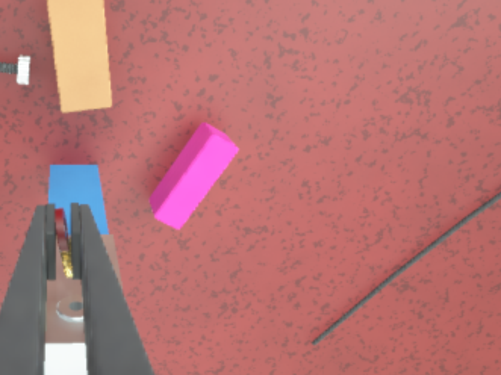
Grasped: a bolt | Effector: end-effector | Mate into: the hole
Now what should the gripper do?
Swing the bolt's rear end 8.7° right and 7.9° away from the camera, pivoting on its tip. Move the bolt 1.4 mm right and 1.5 mm towards the camera. Then slide it straight in.
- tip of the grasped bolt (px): x=71, y=273
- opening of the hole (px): x=76, y=306
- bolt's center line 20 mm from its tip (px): x=59, y=220
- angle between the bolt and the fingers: 83.5°
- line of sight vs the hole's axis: 52.1°
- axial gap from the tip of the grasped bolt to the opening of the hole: 11.0 mm
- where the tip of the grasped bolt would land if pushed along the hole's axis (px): x=71, y=303
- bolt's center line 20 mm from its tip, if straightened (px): x=70, y=214
